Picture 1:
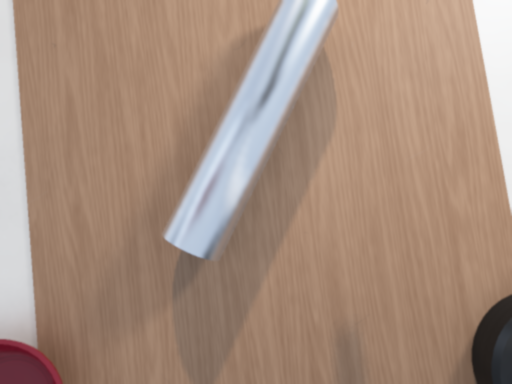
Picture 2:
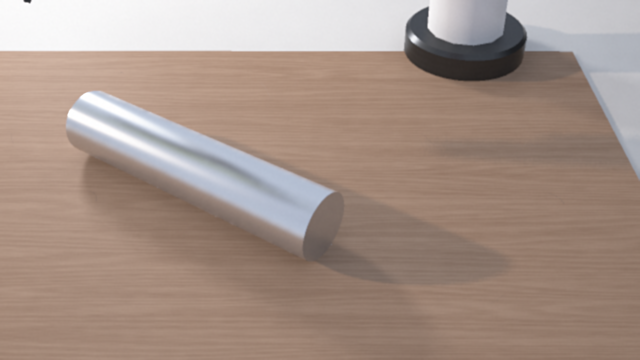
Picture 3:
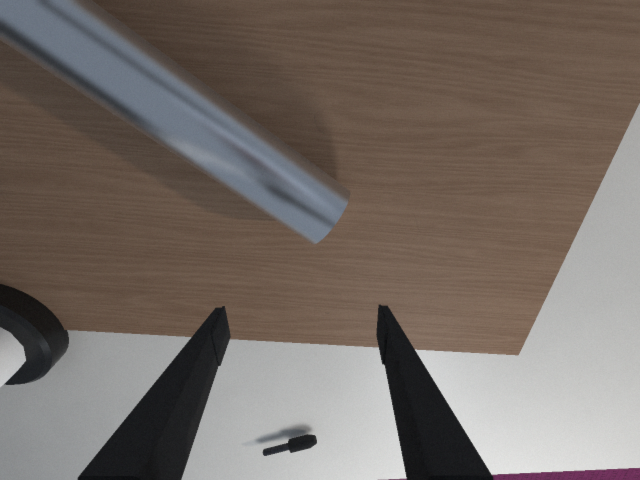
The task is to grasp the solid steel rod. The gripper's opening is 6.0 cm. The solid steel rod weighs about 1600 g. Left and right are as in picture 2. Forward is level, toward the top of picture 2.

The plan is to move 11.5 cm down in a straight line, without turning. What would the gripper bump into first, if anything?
The table
